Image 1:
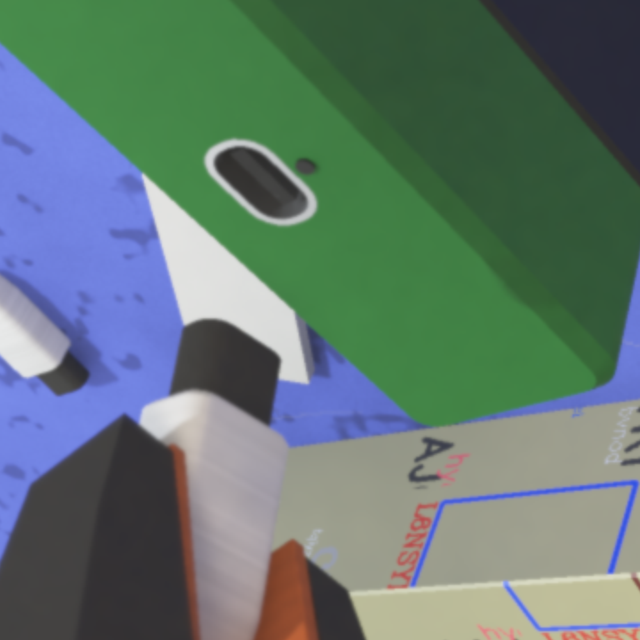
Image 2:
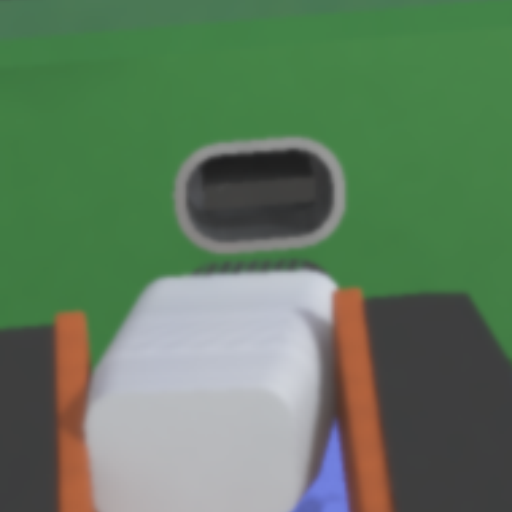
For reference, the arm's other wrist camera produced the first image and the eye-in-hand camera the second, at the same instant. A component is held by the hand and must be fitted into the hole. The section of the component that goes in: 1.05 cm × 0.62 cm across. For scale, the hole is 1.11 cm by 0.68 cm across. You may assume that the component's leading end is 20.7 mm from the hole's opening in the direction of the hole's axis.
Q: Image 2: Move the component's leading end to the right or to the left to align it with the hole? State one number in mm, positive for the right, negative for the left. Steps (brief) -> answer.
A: Tip at (259, 304), hole at (259, 195)
Gap along the axis ≈ 20.7 mm
Pushed straight in, it lands at (248, 235)
Its miss has a component of 11.4 px to the left
Scale that way ≈ 13.4 px/mm
Offset = 11.4 / 13.4 = 0.9 mm
Answer: 0.9

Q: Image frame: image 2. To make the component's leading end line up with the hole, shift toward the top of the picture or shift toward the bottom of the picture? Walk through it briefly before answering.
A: Tip at (259, 304), hole at (259, 195)
Gap along the axis ≈ 20.7 mm
Pushed straight in, it lands at (248, 235)
Its miss has a component of 39.9 px toward the bottom of the picture
Scale that way ≈ 13.09 px/mm
Offset = 39.9 / 13.09 = 3.0 mm
Answer: up

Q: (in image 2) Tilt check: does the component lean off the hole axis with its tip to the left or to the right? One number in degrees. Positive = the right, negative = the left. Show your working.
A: Tip at (259, 304)
30 mm back along its center line: (197, 445)
If it were straight, that would be at (281, 437)
The difference has a component of 83.8 px to the left
At about 17.89 px/mm, that's 83.8 / 17.89 = 4.7 mm
Its back end leans asin(4.7 / 30) = 9° that way, so its tip points to the right
Answer: 9

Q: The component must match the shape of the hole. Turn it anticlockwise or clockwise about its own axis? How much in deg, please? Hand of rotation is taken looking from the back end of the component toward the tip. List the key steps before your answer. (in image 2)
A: Across its tip, its midline runs from (182, 307) to (337, 300)
Matched to the hole, that would run from (182, 307) to (337, 301)
So it's rolled about 0°
Answer: 0°

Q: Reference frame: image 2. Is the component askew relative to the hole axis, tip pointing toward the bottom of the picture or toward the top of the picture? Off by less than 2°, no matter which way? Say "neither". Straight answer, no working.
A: neither
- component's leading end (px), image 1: (232, 344)
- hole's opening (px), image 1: (261, 183)
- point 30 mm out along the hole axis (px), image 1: (174, 424)
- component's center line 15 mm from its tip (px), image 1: (205, 487)
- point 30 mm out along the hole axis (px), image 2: (279, 294)
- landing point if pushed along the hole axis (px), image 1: (289, 181)
